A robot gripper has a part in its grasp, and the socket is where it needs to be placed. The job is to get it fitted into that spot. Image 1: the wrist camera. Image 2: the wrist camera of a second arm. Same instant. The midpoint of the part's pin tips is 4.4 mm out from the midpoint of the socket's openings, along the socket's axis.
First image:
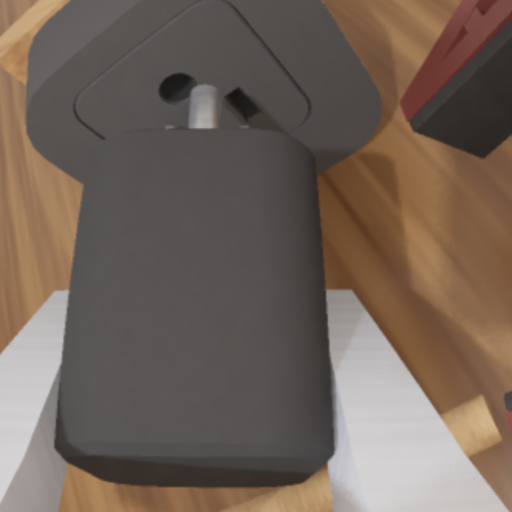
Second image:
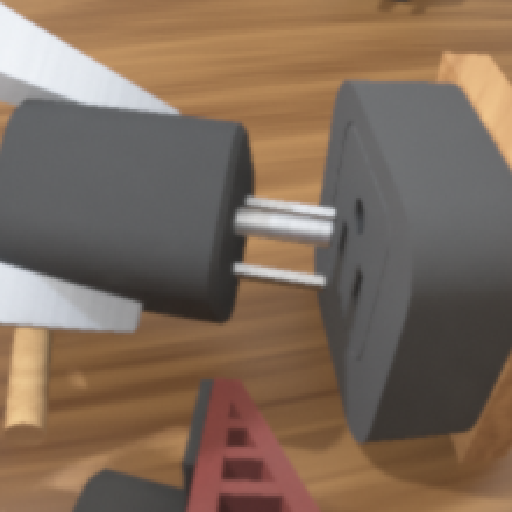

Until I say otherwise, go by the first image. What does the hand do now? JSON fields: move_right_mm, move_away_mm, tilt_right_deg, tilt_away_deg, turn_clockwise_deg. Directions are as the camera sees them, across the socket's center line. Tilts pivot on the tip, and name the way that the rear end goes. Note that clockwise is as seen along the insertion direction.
{"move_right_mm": -1.0, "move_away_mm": 1.4, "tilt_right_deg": 15, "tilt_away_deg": -8, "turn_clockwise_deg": -33}
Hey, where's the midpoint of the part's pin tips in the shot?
(206, 116)
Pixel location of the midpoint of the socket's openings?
(198, 108)
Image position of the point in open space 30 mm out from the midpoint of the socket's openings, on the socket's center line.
(239, 235)
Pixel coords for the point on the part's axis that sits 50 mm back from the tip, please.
(199, 416)
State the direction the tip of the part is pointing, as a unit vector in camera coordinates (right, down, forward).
[0.00, -0.92, 0.39]
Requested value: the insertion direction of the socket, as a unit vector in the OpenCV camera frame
[-0.23, -0.81, 0.53]
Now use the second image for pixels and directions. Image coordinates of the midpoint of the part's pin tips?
(332, 244)
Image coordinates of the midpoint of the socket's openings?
(354, 241)
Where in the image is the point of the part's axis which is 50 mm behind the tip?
(64, 204)
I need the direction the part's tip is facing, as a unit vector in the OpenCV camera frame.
[0.98, 0.15, -0.12]
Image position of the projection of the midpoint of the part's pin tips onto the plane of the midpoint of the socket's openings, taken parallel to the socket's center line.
(356, 243)
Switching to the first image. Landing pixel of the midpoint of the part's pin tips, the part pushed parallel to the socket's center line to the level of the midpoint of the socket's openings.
(201, 101)
